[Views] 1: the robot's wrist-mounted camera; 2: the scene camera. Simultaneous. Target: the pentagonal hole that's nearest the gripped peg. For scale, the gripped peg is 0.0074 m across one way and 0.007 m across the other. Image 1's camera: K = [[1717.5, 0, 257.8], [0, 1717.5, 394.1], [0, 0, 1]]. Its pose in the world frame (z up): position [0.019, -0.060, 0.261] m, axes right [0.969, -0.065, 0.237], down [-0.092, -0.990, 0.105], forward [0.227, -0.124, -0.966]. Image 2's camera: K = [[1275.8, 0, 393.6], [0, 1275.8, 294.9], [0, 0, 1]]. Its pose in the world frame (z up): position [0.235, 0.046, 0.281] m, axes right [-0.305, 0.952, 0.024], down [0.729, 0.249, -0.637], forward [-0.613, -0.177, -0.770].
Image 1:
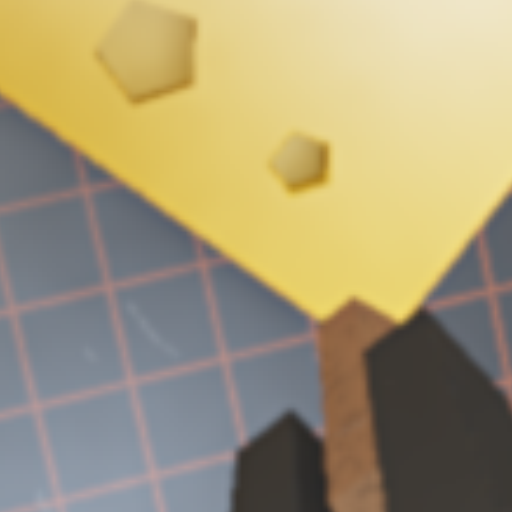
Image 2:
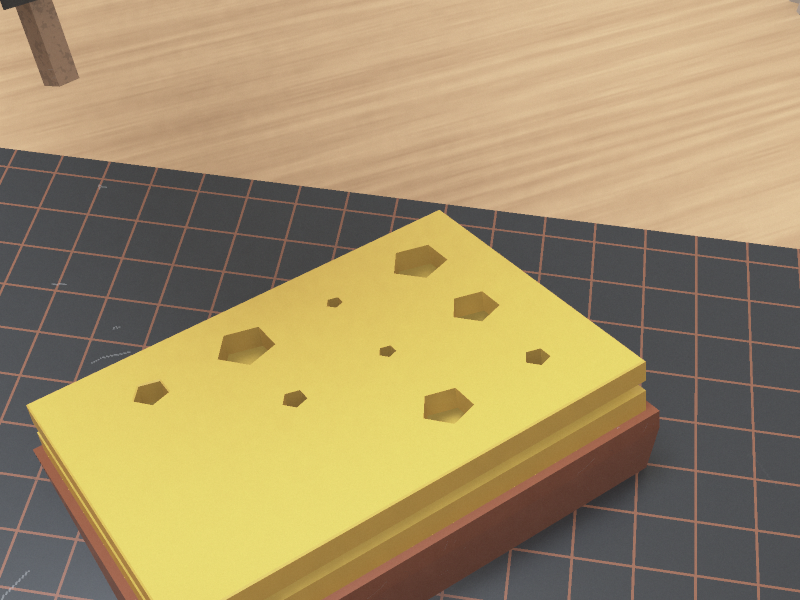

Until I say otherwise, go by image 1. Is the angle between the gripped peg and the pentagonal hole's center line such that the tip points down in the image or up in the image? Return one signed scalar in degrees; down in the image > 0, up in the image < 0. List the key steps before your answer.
Tip at (356, 333)
30 mm back along its center line: (376, 487)
If it were straight, that would be at (410, 444)
The difference has a component of 43.3 px down in the image
At about 12.14 px/mm, that's 43.3 / 12.14 = 3.6 mm
Its back end leans asin(3.6 / 30) = 7° that way, so its tip points up in the image
=> -7
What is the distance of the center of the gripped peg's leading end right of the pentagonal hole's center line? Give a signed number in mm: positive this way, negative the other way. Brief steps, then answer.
Tip at (356, 333), pentagonal hole at (302, 163)
Gap along the axis ≈ 82.3 mm
Pushed straight in, it lands at (275, 164)
Its miss has a component of 27.0 px left
Scale that way ≈ 7.19 px/mm
Offset = 27.0 / 7.19 = 3.8 mm
=> -3.8
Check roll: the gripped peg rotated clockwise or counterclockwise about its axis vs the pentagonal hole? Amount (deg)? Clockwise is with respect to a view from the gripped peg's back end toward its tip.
11 degrees clockwise
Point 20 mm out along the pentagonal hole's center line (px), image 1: (318, 193)
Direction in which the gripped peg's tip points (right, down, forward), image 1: [0.00, -0.43, 0.90]
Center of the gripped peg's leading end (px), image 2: (63, 79)
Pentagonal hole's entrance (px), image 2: (150, 392)
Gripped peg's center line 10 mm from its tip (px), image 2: (46, 33)
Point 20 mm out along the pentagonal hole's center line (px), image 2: (129, 328)
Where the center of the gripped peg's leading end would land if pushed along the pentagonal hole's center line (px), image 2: (157, 381)
